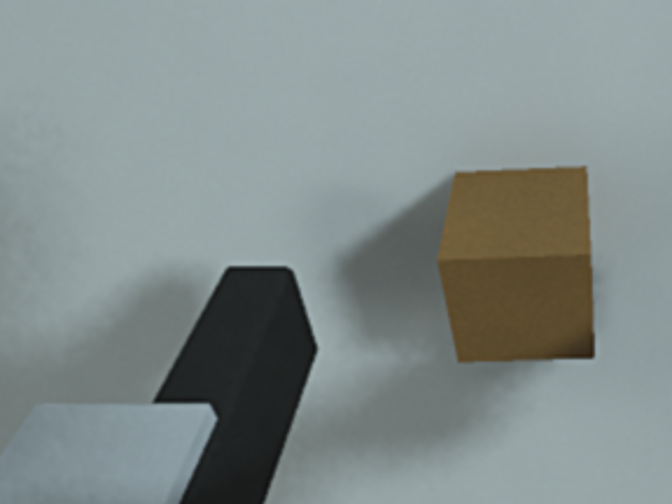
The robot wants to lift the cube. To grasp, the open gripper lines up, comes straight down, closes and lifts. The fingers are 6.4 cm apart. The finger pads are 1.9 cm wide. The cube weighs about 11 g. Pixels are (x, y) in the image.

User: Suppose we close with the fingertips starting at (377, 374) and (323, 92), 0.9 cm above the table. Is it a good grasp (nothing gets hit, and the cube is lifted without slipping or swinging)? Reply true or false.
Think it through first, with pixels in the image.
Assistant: Way in: clear.
Between the pads: nothing. They close 0.8 cm to the side of it.
Answer: false
